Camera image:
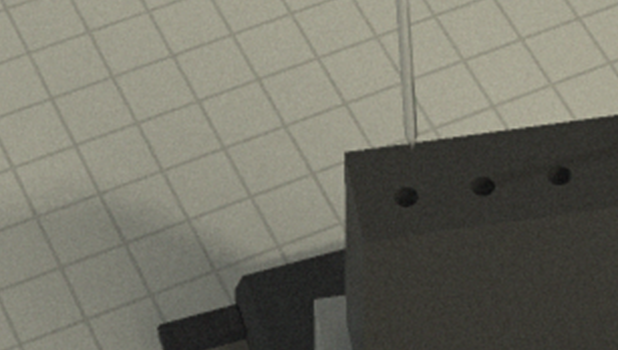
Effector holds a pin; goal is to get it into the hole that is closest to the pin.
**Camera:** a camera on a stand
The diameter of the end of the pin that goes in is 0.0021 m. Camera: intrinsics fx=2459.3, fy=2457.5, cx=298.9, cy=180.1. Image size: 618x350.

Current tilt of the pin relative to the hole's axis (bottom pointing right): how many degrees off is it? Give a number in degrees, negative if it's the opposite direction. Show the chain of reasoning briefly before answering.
Bottom at (412, 149)
20 mm back along its center line: (405, 45)
If it were straight, that would be at (414, 67)
The difference has a component of 9.5 px left
At about 6.64 px/mm, that's 9.5 / 6.64 = 1.4 mm
Its tail end leans asin(1.4 / 20) = 4° that way, so its bottom points right
=> 4
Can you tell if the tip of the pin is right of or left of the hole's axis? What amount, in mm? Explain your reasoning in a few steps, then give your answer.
Bottom at (412, 149), hole at (406, 196)
Gap along the axis ≈ 10.1 mm
Pushed straight in, it lands at (411, 187)
Its miss has a component of 4.8 px right
Scale that way ≈ 6.28 px/mm
Offset = 4.8 / 6.28 = 0.8 mm
=> right, 0.8 mm
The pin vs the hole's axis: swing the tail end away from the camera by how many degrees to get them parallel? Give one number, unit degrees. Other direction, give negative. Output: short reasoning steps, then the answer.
If it were straight, the pin would be seen about 38° from end-on
It's seen about 52° from end-on
Its tail end leans 52 - 38 = 14° farther from the camera, so its bottom points closer to the camera
=> -14
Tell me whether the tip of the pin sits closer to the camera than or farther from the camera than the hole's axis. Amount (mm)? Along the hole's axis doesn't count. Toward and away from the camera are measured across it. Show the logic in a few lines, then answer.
Bottom at (412, 149), hole at (406, 196)
Gap along the axis ≈ 10.1 mm
Pushed straight in, it lands at (411, 187)
Its miss has a component of 9.0 px farther from the camera
Scale that way ≈ 5.02 px/mm
Offset = 9.0 / 5.02 = 1.8 mm
=> farther, 1.8 mm
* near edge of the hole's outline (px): (405, 206)
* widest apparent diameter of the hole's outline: 25 px
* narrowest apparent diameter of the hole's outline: 20 px
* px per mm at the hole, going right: 6.3
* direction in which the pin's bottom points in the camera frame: [0.08, 0.78, 0.63]
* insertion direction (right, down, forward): [0.02, 0.60, 0.80]
